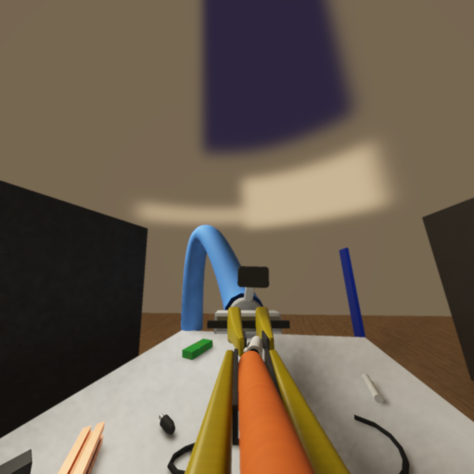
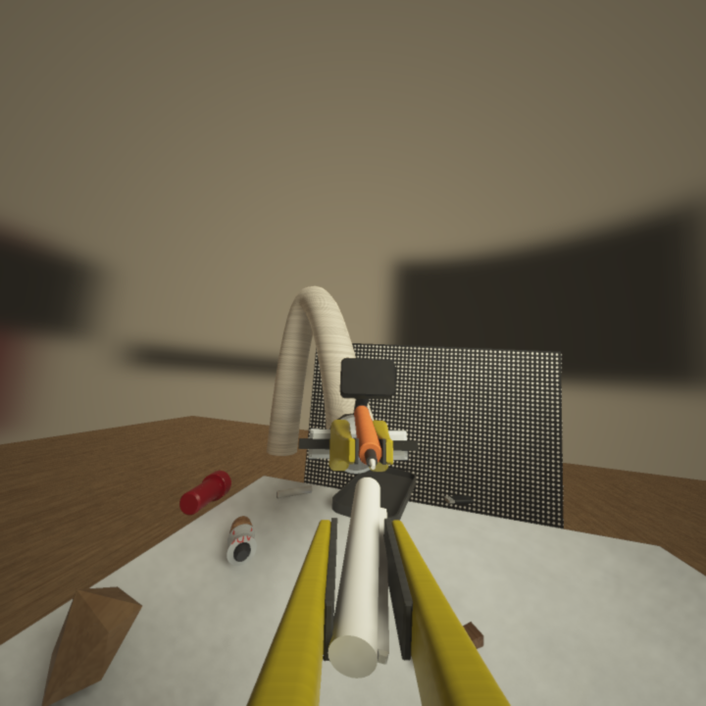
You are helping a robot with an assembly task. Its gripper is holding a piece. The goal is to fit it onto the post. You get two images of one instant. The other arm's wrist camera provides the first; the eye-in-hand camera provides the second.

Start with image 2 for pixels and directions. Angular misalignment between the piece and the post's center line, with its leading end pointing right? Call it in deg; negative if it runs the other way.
+9
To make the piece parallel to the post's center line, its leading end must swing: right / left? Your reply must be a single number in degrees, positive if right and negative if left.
-9
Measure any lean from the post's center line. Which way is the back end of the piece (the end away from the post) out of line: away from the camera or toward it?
Away from the camera
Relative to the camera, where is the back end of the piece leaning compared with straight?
Away from the camera
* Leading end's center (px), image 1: (253, 355)
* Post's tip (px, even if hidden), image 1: (249, 357)
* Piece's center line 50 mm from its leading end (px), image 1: (257, 342)
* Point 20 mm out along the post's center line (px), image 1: (247, 347)
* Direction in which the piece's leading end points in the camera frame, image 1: [-0.15, -0.42, -0.89]
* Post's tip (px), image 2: (373, 467)
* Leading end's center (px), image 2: (367, 488)
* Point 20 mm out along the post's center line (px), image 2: (379, 495)
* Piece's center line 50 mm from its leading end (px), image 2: (353, 646)
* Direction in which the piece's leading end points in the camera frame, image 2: [0.12, -0.11, 0.99]
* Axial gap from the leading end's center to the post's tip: 12.6 mm
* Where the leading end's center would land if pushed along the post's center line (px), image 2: (365, 471)
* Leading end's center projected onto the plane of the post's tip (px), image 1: (256, 362)
